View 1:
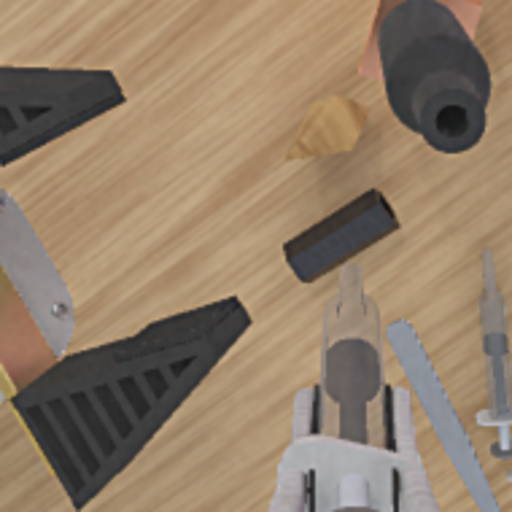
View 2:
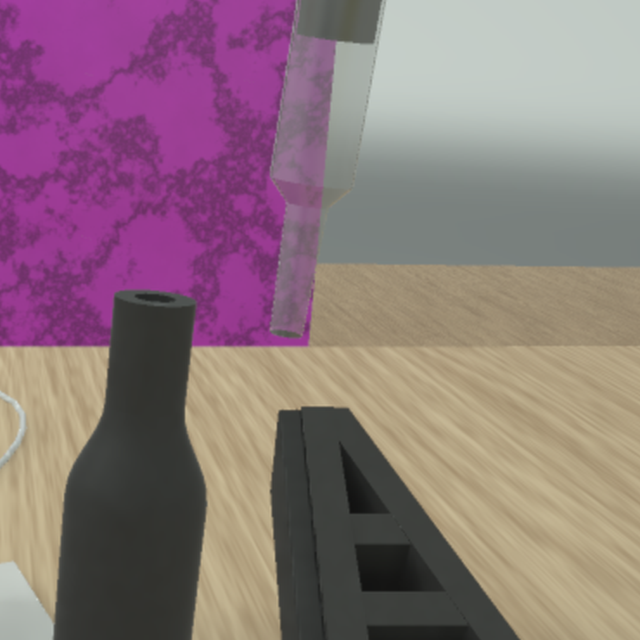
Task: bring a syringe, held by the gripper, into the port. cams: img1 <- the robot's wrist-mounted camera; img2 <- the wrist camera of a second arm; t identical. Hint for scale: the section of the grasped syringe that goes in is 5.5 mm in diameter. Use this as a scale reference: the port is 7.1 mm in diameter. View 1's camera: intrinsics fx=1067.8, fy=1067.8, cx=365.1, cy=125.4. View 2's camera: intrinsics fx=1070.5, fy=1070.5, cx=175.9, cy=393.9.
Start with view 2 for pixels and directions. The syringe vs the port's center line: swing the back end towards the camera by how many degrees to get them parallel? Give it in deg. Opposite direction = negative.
-1
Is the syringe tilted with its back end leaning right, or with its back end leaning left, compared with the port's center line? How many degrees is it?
Right, 2°
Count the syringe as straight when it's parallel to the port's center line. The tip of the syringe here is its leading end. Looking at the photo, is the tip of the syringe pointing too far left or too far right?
It's pointing too far left.
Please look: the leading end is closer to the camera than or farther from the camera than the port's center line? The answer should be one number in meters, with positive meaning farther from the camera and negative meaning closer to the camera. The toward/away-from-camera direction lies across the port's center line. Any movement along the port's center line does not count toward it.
-0.032
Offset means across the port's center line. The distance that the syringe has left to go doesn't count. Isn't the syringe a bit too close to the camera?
Yes
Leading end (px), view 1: x=350, y=272
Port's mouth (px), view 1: x=452, y=121
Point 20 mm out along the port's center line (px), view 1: x=463, y=146
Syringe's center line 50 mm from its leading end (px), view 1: x=352, y=397
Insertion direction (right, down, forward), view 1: [-0.02, -0.24, 0.97]
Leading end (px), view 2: x=285, y=333
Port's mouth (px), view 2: x=155, y=297
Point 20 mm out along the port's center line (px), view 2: x=167, y=176
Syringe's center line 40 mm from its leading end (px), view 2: x=337, y=26
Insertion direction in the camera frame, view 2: [-0.10, 0.96, 0.27]
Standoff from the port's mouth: 0.003 m
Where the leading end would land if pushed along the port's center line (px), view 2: x=283, y=355
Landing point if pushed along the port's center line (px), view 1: x=350, y=267
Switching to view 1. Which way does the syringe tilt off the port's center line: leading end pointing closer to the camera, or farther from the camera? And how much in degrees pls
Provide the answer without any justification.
Closer, 2°
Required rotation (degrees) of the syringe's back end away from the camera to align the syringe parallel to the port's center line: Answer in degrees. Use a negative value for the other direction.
-2
